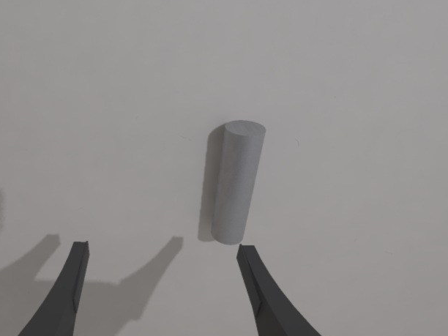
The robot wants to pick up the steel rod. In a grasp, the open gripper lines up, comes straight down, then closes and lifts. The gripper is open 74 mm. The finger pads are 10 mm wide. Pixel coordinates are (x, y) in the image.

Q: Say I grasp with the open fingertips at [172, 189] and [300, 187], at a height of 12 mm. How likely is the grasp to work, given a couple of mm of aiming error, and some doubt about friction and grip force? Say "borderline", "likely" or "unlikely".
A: borderline
